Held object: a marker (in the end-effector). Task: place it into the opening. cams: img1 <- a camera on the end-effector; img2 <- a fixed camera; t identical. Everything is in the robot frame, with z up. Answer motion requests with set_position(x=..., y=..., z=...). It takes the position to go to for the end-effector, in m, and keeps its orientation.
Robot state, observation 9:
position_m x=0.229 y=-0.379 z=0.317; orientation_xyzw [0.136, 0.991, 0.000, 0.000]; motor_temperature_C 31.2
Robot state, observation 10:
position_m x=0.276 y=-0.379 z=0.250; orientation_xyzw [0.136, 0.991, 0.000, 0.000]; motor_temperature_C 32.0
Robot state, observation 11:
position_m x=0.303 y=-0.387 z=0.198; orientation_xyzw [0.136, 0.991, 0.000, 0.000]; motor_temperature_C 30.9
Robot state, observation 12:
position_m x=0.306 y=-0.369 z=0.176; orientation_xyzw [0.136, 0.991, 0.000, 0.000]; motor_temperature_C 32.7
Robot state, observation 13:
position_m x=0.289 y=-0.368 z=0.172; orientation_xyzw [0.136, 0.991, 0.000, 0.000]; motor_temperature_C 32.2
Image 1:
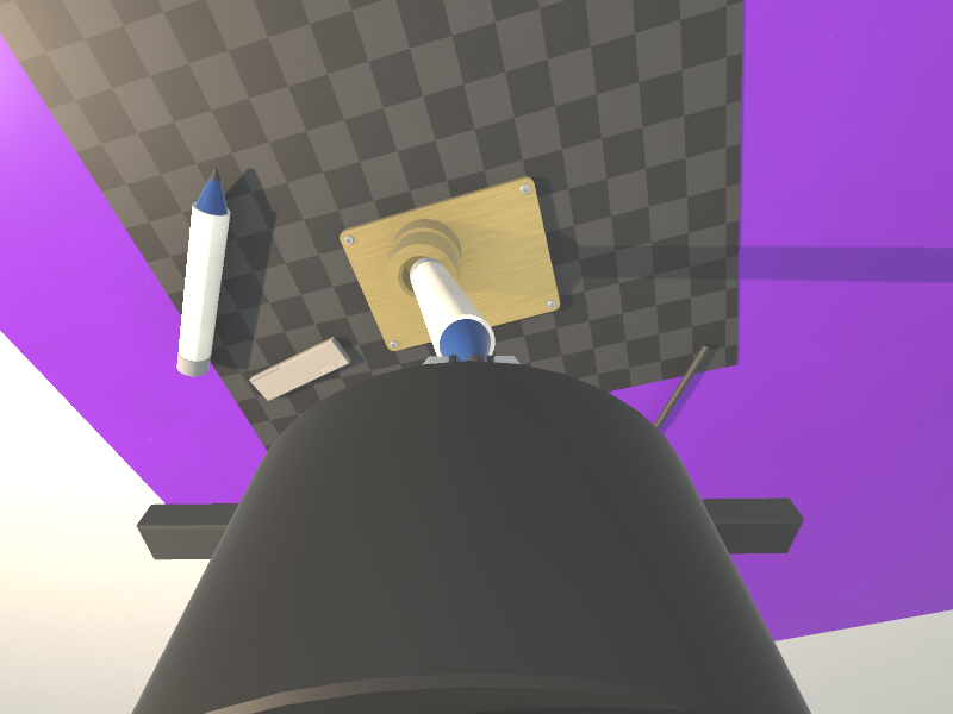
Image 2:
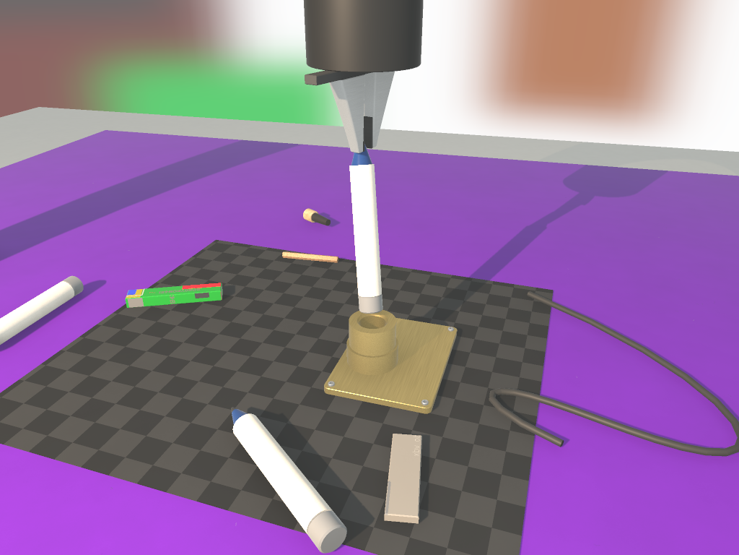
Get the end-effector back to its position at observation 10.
set_position(x=0.276, y=-0.379, z=0.250)

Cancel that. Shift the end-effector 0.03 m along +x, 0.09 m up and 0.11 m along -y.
set_position(x=0.319, y=-0.478, z=0.262)
